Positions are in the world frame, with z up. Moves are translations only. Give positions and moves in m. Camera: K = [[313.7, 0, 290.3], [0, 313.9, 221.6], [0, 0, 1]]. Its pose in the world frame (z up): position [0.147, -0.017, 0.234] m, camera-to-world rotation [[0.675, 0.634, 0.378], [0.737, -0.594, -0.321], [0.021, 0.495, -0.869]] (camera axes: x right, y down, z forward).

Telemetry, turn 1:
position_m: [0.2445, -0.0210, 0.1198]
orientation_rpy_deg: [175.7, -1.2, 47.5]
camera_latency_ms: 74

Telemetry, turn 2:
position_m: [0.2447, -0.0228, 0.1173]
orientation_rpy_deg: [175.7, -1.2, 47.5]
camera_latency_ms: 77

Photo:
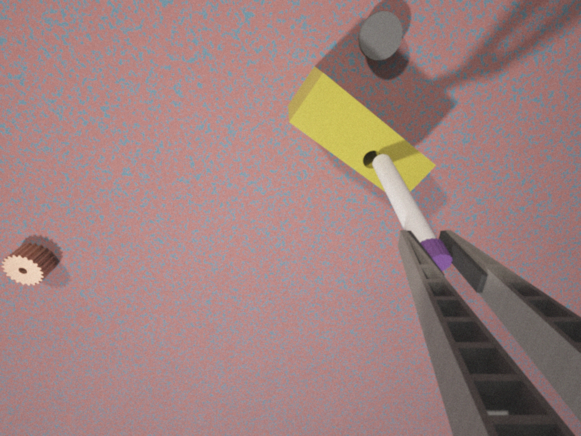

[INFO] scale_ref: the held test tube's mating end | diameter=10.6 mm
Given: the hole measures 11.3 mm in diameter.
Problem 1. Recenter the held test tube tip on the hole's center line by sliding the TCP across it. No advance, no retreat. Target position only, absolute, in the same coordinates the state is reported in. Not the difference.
[0.2419, -0.0261, 0.1173]
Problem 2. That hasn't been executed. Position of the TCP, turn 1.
[0.2445, -0.0210, 0.1198]
